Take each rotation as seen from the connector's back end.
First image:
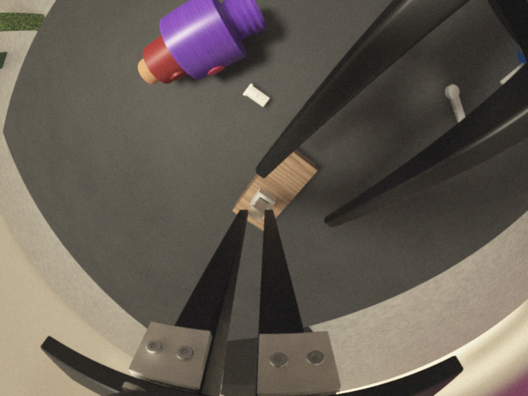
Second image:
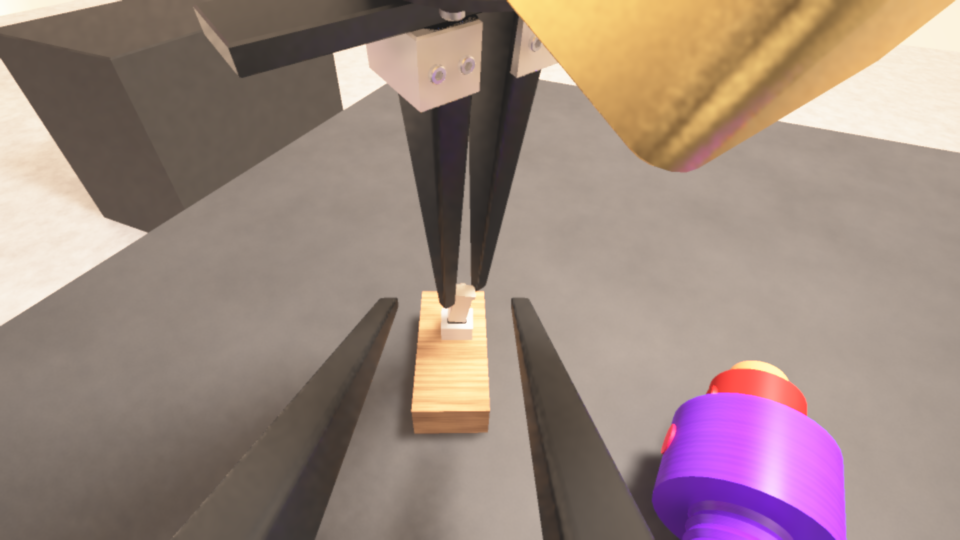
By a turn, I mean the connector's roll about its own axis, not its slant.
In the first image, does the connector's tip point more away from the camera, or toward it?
Away
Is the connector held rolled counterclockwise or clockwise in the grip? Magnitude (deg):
Clockwise, 32 degrees
